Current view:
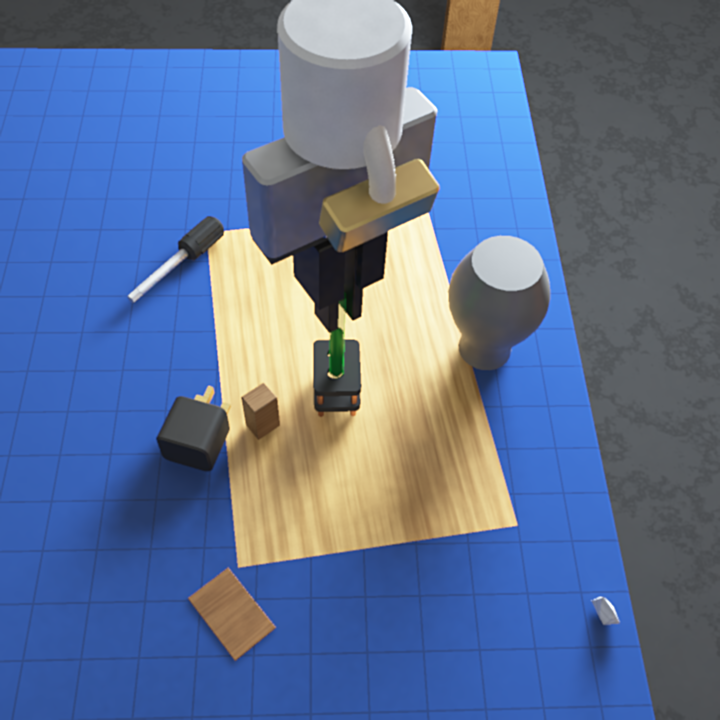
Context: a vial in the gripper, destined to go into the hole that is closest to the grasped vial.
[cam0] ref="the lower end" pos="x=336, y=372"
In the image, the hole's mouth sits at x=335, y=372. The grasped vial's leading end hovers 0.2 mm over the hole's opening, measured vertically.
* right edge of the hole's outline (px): x=344, y=372
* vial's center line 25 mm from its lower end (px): x=336, y=354
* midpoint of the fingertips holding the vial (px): x=338, y=314
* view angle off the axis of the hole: 33 degrees
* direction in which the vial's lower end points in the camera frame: [-0.03, 0.56, 0.83]
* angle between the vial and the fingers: 0 degrees
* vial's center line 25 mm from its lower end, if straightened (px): x=336, y=354
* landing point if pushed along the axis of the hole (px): x=336, y=373
